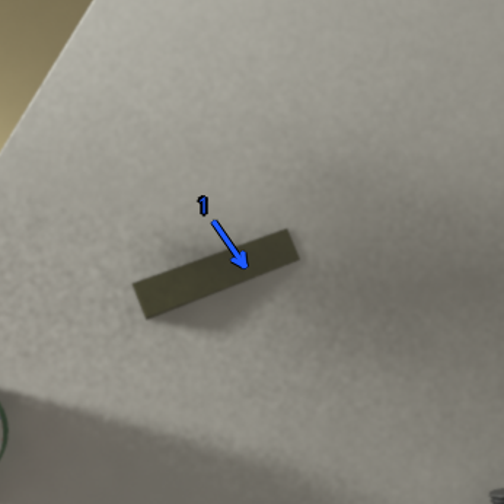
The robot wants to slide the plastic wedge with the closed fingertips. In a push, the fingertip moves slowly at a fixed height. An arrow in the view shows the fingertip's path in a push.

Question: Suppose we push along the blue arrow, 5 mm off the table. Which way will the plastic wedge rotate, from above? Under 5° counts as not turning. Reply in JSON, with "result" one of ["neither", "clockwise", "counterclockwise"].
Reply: {"result": "clockwise"}
